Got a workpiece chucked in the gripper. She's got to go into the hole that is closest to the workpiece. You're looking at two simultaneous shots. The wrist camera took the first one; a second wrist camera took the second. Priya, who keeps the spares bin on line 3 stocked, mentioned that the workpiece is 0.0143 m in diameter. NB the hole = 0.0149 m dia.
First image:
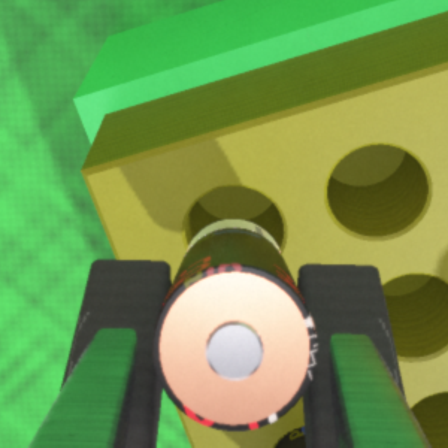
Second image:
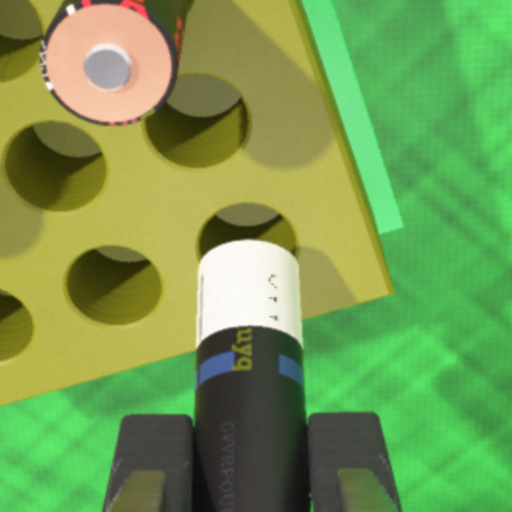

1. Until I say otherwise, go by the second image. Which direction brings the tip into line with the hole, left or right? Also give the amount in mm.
Left, 0.1 mm

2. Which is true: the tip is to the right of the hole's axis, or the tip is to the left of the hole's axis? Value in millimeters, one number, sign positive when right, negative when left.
+0.1

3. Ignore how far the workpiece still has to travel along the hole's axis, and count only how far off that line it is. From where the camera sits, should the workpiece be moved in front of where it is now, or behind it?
behind

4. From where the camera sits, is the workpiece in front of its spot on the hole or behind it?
in front

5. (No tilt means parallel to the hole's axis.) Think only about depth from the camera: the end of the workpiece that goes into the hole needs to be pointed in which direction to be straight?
Away from the camera

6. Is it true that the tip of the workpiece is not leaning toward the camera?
No
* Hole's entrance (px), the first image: (234, 232)
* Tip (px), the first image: (233, 269)
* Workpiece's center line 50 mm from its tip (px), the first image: (234, 348)
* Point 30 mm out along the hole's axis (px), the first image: (232, 350)
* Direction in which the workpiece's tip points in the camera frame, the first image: [0.02, 0.07, 1.00]
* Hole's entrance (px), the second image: (247, 247)
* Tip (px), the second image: (248, 268)
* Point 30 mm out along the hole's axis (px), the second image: (249, 378)
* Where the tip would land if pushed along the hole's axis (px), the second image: (248, 238)
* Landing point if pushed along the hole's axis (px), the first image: (233, 242)
